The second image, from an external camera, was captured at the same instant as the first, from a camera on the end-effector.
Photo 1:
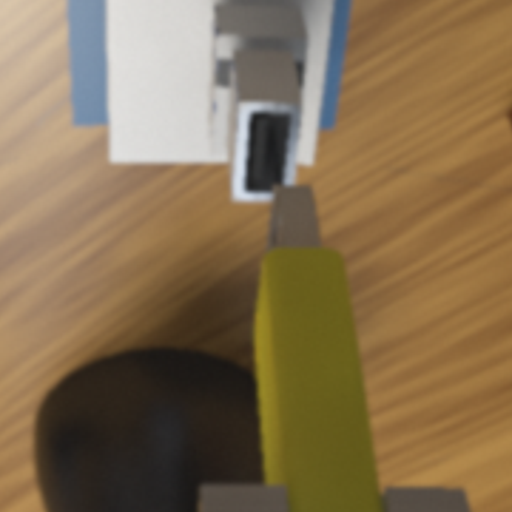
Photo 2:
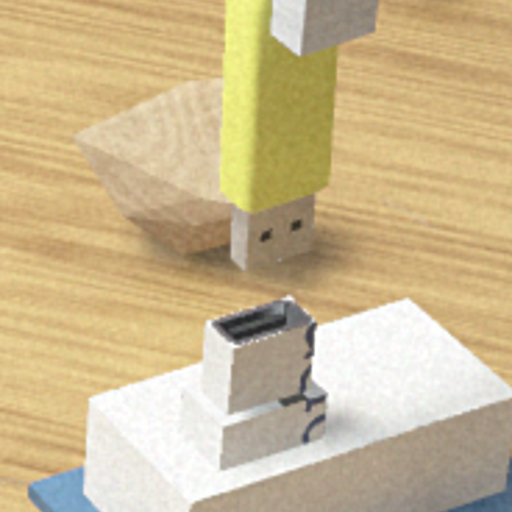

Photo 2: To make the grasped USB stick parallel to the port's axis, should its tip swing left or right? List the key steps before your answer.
Tip at (271, 254)
30 mm back along its center line: (279, 85)
If it were straight, that would be at (288, 83)
The difference has a component of 8.1 px left
At about 6.99 px/mm, that's 8.1 / 6.99 = 1.2 mm
Its rear end leans asin(1.2 / 30) = 2° that way, so its tip points right
Answer: left
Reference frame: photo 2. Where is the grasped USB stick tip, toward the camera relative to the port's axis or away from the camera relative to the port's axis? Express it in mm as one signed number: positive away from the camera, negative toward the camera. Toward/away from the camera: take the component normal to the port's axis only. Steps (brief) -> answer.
Photo 2: tip at (271, 254), port at (261, 321)
Photo 1: tip at (288, 222), port at (266, 153)
Let g be the gap along the axis, d the offset away from photo 2's camera, and s the offset to the right in photo 2
s ≈ 0.5 mm
In photo 2 it looks 10.3 mm out along the axis: 0.82 g + 0.57 d = 10.3
In photo 1 it looks 8.4 mm out along the axis: 0.59 g - 0.6 d - 0.55 s = 8.4
Solving: g = 13.4 mm, d = -1.3 mm
Answer: -1.3
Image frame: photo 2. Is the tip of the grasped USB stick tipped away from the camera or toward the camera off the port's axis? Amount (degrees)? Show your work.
Tip at (271, 254)
30 mm back along its center line: (279, 85)
If it were straight, that would be at (288, 83)
The difference has a component of 2.3 px toward the camera
At about 3.53 px/mm, that's 2.3 / 3.53 = 0.7 mm
Its rear end leans asin(0.7 / 30) = 1° that way, so its tip points away from the camera
Answer: away, 1°
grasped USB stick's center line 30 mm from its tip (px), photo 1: (312, 424)
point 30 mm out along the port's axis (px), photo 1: (290, 317)
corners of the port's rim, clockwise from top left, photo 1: (248, 110), (292, 112), (283, 193), (242, 192)
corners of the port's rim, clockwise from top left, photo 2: (216, 323), (286, 302), (306, 319), (235, 341)
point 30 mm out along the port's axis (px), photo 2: (277, 156)
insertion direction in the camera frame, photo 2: [0.03, 0.81, 0.58]
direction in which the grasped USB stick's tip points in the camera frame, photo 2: [0.07, 0.80, 0.59]
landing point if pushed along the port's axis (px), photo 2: (264, 327)
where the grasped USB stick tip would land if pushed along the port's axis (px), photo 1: (277, 156)
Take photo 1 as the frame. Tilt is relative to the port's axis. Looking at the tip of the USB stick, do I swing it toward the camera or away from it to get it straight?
Away
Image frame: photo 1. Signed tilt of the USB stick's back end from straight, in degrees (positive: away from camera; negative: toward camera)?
+2°
